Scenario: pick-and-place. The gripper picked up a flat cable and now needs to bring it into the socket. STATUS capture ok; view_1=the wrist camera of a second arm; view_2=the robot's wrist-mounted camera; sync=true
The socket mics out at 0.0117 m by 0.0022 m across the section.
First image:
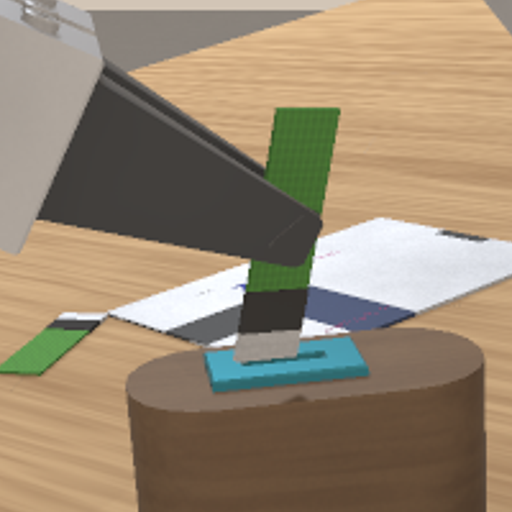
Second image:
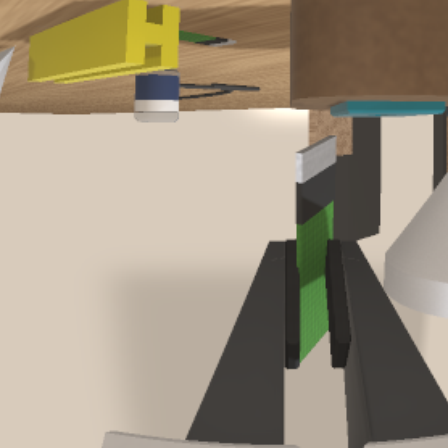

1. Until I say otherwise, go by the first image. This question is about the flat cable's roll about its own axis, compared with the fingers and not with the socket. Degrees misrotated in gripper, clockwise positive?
-30.0°
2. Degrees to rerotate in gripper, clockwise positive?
+30.0°
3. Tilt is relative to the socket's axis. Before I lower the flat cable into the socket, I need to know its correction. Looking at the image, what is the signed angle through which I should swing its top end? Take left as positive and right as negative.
12.8°
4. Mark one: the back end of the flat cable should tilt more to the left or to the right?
left
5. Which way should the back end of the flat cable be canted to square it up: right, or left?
It should be canted left.
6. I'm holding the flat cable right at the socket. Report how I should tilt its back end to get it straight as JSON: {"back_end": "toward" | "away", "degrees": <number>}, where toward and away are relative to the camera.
{"back_end": "toward", "degrees": 2.2}
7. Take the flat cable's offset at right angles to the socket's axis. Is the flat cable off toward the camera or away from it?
toward
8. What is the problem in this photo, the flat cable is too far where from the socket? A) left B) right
A
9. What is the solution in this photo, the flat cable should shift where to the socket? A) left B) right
B
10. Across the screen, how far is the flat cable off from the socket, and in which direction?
2.5 mm to the left
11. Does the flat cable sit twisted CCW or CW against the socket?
It sits twisted 30.1° CCW.
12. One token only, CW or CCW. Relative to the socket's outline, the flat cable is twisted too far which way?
CCW
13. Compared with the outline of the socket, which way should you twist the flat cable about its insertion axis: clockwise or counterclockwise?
Twist it clockwise.
